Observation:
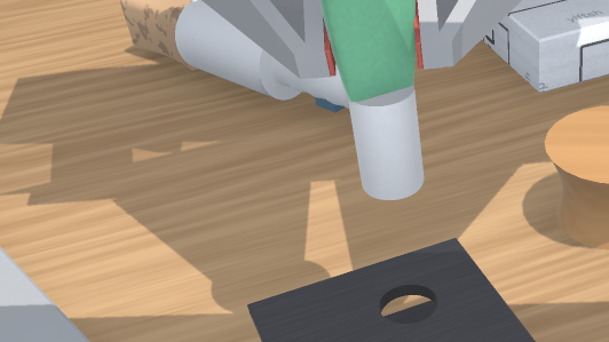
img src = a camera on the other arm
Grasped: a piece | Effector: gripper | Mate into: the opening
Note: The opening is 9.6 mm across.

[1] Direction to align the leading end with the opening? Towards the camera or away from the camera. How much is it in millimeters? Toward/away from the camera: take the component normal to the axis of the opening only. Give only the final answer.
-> towards, 5.2 mm
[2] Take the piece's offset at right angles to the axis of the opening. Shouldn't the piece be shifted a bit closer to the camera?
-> Yes
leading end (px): x=393, y=183
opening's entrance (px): x=408, y=303
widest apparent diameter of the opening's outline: 59 px
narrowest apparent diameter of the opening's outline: 38 px
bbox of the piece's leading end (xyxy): [363, 167, 422, 200]
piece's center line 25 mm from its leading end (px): x=371, y=23
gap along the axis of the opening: 19.6 mm
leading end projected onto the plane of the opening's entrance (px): x=406, y=283
